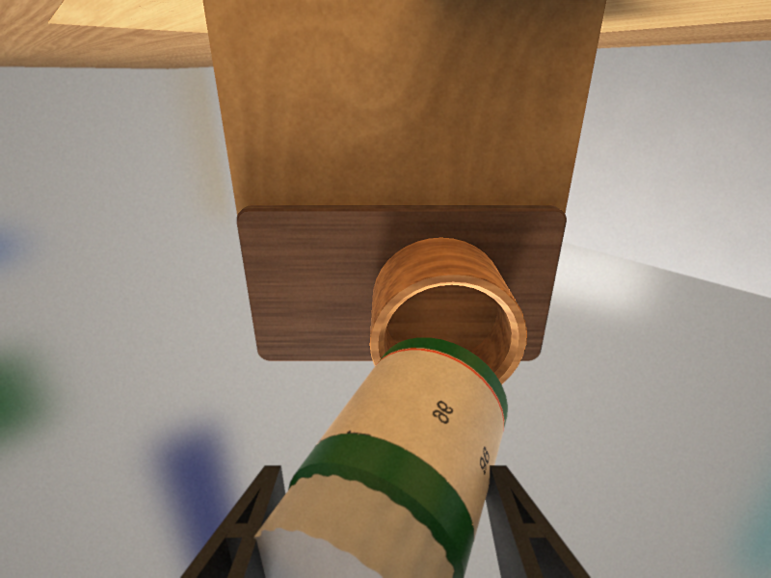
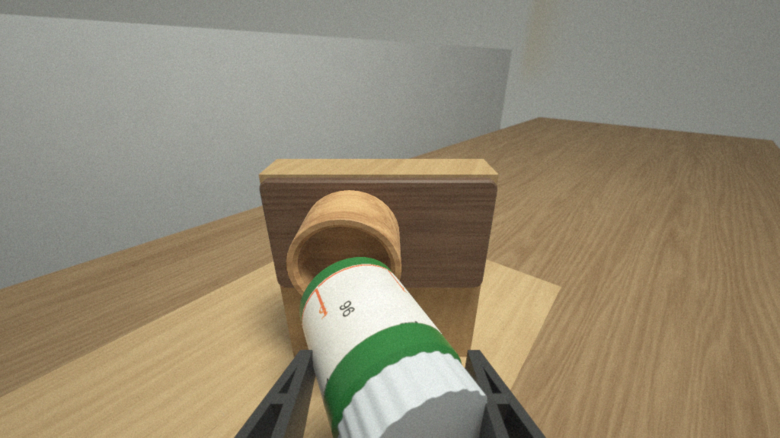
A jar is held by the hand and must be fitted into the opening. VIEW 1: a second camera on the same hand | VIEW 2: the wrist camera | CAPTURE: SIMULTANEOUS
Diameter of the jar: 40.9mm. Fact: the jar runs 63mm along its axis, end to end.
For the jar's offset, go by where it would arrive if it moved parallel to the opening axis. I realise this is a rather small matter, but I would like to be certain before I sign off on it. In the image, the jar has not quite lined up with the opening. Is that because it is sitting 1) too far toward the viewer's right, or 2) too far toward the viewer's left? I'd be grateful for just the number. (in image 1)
2
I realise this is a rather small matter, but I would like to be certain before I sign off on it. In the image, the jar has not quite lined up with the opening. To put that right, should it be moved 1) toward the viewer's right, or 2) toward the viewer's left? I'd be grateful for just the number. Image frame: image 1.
1
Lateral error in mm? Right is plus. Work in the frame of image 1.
-5.5 mm
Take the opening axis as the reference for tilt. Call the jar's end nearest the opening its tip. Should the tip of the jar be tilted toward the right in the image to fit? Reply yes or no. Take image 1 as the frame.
no
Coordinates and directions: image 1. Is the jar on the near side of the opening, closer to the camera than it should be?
No
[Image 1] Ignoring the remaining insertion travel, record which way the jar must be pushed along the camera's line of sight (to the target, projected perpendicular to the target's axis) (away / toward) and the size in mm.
Toward, 0.6 mm
